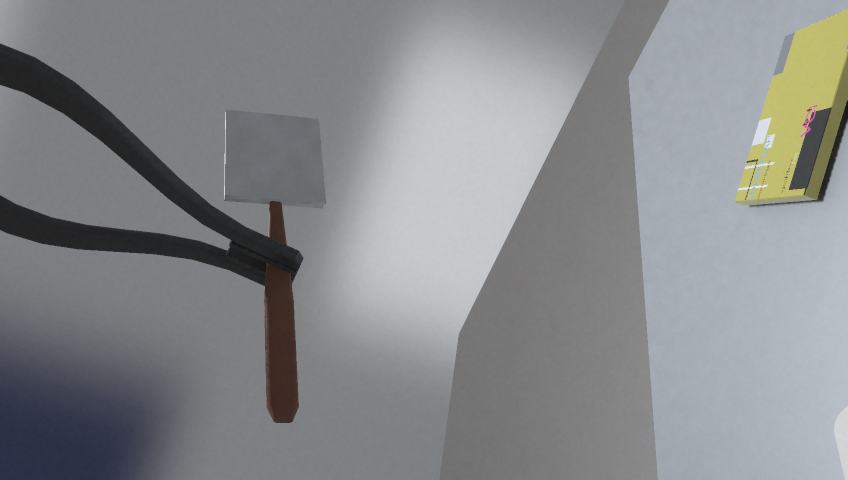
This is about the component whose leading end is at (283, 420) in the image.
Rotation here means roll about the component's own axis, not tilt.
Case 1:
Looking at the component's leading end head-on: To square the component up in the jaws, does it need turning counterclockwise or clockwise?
clockwise

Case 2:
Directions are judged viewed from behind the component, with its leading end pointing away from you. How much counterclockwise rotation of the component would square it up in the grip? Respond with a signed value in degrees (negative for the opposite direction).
8.1
